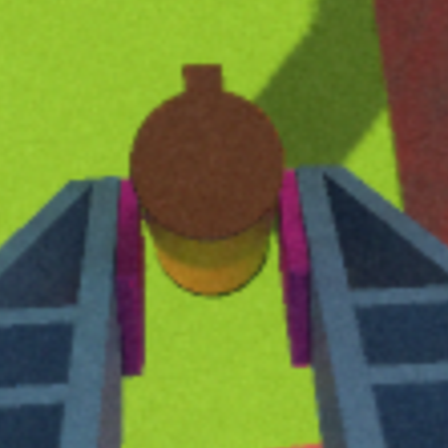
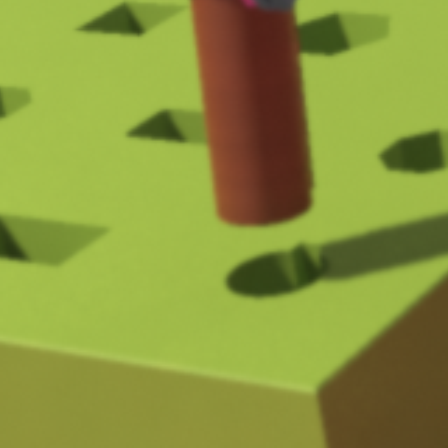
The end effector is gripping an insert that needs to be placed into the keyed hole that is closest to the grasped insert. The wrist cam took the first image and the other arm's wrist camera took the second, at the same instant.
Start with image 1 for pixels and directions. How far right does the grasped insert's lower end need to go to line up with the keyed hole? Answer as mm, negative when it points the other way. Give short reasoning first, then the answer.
Tip at (211, 237), keyed hole at (212, 239)
Gap along the axis ≈ 7.4 mm
Pushed straight in, it lands at (212, 240)
Its miss has a component of 0.2 px right
Scale that way ≈ 10.76 px/mm
Offset = 0.2 / 10.76 = 0.0 mm
Final answer: 0.0

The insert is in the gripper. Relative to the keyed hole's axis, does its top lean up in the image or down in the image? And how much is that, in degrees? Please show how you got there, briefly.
Tip at (211, 237)
30 mm back along its center line: (208, 195)
If it were straight, that would be at (203, 224)
The difference has a component of 29.3 px up in the image
At about 13.64 px/mm, that's 29.3 / 13.64 = 2.1 mm
Its top leans asin(2.1 / 30) = 4° that way, so its tip points down in the image
Final answer: 4 degrees up

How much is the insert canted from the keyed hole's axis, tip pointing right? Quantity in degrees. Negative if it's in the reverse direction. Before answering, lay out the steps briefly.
Tip at (211, 237)
30 mm back along its center line: (208, 195)
If it were straight, that would be at (203, 224)
The difference has a component of 5.0 px right
At about 13.77 px/mm, that's 5.0 / 13.77 = 0.4 mm
Its top leans asin(0.4 / 30) = 1° that way, so its tip points left
Final answer: -1
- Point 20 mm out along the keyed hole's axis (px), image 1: (208, 231)
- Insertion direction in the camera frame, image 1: [-0.03, 0.10, 0.99]
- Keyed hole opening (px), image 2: (277, 273)
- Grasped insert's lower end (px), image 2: (264, 209)
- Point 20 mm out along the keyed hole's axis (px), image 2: (244, 96)
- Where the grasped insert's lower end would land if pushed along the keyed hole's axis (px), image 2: (276, 273)
